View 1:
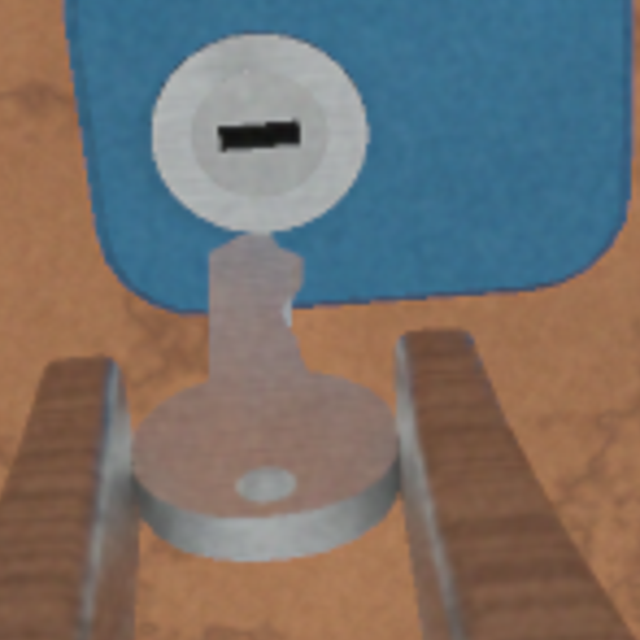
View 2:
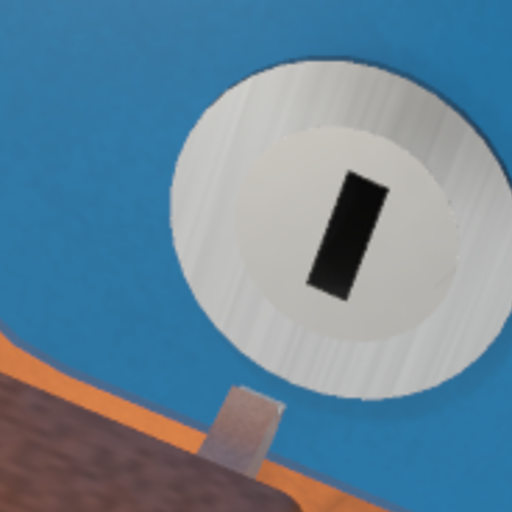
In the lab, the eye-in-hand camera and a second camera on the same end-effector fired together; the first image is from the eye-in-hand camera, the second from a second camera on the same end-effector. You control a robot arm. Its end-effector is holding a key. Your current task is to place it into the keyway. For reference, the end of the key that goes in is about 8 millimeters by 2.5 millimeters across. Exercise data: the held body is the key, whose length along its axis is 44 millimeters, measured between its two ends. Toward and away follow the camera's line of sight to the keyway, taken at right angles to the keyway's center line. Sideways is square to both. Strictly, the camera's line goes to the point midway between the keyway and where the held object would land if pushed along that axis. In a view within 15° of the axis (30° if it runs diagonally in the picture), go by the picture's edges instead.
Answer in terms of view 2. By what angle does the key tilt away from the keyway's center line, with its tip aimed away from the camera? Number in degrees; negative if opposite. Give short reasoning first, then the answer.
If it were straight, the key would be seen about 28° from end-on
It's seen about 28° from end-on
Its tail end leans 28 - 28 = 0°
Final answer: 0
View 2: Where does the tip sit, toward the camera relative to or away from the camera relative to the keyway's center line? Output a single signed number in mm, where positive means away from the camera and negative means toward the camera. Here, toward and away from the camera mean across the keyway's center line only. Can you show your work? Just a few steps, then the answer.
View 2: tip at [257, 413], keyway at [347, 236]
View 1: tip at [256, 246], keyway at [259, 135]
Let g be the gap along the axis, d the offset away from view 2's camera, and s the offset to the right in view 2
s ≈ 0.5 mm
In view 2 it looks 10.7 mm out along the axis: 0.4 g + 0.92 d = 10.7
In view 1 it looks -0.8 mm across the axis (right is positive): -0.99 d - 0.11 s = -0.8
Solving: g = 25.0 mm, d = 0.8 mm
Final answer: 0.8
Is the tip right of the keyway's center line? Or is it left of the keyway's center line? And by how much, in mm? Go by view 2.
right, 0.5 mm
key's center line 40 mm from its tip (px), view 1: [268, 506]
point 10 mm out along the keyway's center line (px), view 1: [261, 174]
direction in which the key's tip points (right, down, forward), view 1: [0.01, -0.59, 0.81]
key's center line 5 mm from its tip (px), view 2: [234, 452]
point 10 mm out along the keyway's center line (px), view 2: [313, 295]
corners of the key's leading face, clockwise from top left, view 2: [241, 385], [286, 404], [272, 441], [227, 422]
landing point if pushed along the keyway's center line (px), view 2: [349, 250]
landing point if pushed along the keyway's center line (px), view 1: [251, 140]
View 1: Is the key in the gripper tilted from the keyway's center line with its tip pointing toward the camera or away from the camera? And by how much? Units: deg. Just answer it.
0°
